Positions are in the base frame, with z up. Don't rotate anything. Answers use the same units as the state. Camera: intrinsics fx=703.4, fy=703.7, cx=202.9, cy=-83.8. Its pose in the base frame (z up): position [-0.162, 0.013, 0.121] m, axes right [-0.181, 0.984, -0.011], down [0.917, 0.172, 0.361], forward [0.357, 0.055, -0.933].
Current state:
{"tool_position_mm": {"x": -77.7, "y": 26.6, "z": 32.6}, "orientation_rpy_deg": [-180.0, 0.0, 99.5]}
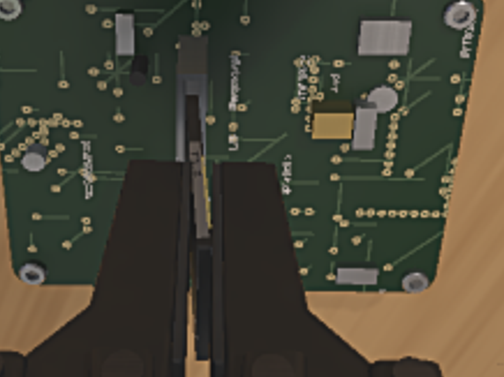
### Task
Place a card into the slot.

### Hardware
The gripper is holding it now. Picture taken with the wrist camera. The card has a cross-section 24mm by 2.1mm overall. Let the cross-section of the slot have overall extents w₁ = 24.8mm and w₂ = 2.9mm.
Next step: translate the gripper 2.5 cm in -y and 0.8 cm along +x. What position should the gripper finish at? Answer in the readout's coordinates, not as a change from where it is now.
{"x": -69.7, "y": 1.6, "z": 32.6}
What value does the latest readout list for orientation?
[-180.0, 0.0, 99.5]
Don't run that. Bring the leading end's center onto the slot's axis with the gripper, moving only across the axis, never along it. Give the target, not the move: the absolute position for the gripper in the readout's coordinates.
{"x": -75.8, "y": 26.7, "z": 32.6}
